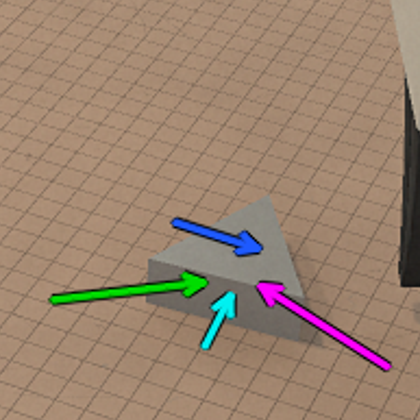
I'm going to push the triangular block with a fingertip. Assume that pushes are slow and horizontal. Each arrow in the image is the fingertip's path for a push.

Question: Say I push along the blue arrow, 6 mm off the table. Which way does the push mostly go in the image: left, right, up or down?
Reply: right

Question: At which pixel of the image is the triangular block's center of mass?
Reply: (238, 271)

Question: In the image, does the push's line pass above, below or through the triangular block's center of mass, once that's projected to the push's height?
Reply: Above it

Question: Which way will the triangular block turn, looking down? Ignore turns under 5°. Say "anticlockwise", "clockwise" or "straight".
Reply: clockwise
